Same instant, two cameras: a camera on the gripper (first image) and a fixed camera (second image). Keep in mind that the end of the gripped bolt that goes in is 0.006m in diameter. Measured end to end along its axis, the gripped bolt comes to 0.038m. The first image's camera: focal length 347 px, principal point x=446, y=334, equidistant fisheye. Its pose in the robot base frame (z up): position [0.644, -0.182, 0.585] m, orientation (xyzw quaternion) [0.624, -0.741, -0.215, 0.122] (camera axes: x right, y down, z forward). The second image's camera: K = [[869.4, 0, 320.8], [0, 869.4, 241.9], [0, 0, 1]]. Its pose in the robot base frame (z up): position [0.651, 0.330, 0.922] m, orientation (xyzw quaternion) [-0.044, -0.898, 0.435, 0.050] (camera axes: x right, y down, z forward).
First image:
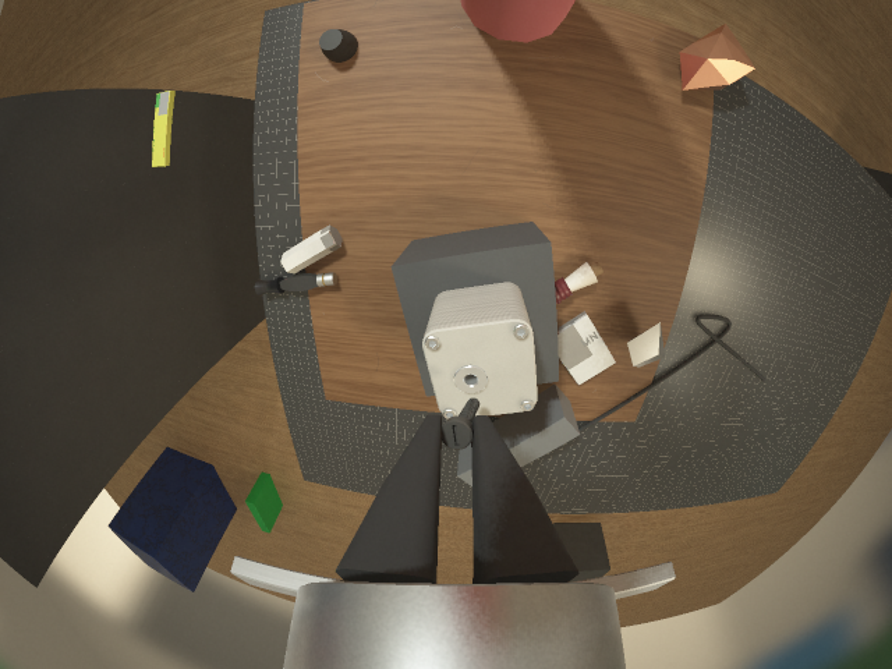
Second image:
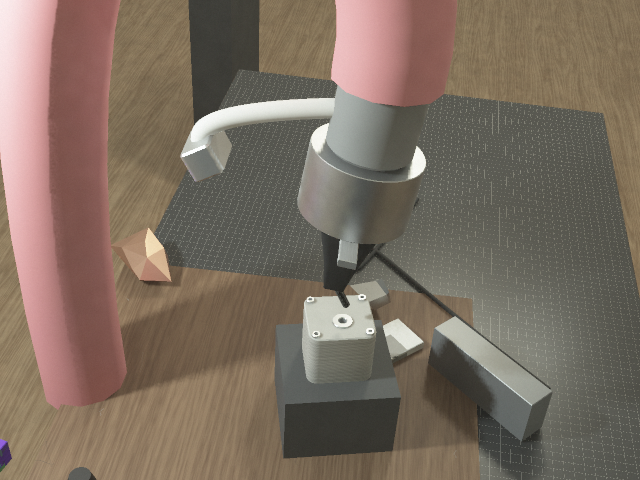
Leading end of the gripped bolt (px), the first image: x=473, y=403
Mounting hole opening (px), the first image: x=470, y=380
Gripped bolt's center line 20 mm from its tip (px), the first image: x=465, y=418
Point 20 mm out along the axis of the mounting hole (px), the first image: x=469, y=407
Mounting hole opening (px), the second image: x=342, y=320
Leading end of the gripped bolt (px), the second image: x=346, y=305
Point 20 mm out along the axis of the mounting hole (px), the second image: x=344, y=301
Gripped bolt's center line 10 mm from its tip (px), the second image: x=342, y=297
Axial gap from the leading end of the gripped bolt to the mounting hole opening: 14.9 mm
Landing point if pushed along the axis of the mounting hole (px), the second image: x=345, y=319
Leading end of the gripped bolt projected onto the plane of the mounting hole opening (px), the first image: x=474, y=384
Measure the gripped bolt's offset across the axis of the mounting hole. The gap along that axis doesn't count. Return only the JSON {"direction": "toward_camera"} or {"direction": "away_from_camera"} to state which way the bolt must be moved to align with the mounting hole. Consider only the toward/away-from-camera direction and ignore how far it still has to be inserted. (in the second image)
{"direction": "toward_camera"}
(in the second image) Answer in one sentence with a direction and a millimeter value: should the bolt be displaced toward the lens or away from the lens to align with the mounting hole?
It should be displaced 1.8 mm toward the lens.
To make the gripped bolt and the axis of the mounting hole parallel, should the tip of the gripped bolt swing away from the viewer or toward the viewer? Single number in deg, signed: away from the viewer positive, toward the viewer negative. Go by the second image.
-9.8
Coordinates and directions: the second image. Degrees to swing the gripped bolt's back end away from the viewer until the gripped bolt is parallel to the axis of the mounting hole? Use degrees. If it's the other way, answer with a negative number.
9.8
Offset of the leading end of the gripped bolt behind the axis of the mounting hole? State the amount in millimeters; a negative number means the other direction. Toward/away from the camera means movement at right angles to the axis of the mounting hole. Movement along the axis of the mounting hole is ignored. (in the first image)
1.9
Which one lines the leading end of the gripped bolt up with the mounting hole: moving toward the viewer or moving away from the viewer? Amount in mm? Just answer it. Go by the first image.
1.9 mm toward
